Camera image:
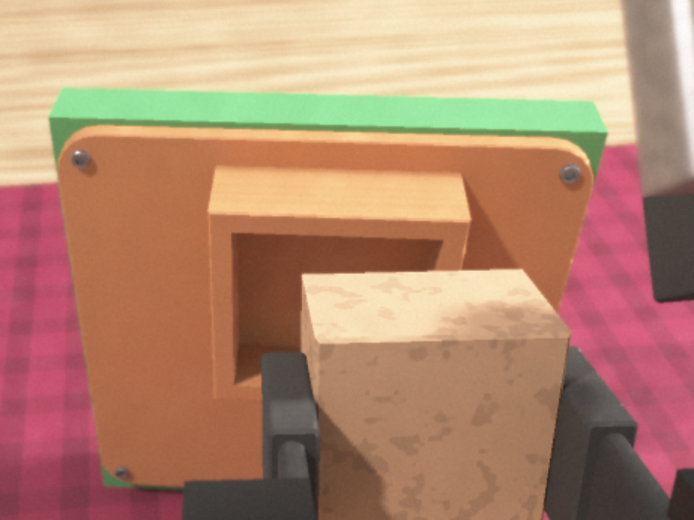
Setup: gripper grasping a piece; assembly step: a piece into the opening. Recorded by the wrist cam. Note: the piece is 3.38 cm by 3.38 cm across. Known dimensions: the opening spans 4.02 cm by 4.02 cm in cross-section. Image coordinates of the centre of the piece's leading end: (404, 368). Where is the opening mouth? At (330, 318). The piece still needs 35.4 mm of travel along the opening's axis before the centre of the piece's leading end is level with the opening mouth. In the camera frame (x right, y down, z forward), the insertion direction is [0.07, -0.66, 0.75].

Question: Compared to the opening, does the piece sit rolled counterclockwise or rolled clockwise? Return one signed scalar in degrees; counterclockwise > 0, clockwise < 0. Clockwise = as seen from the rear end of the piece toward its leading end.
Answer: 1
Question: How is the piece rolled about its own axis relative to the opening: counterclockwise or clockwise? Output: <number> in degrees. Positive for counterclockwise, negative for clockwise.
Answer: 1
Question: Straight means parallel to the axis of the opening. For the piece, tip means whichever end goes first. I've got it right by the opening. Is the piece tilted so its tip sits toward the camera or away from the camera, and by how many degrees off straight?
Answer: Tip away from the camera, 14°
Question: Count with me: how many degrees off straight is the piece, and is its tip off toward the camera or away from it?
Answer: 14 degrees, away from the camera.
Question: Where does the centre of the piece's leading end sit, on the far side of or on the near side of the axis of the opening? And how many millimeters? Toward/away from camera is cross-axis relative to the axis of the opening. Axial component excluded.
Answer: near side, 17.4 mm
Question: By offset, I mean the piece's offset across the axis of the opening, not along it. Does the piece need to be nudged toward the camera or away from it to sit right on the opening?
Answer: Away from it
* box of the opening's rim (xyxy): [231, 232, 443, 394]
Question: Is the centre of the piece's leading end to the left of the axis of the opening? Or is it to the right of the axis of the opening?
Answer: right
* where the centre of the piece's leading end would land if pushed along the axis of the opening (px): (393, 243)
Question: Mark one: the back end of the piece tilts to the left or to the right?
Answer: right
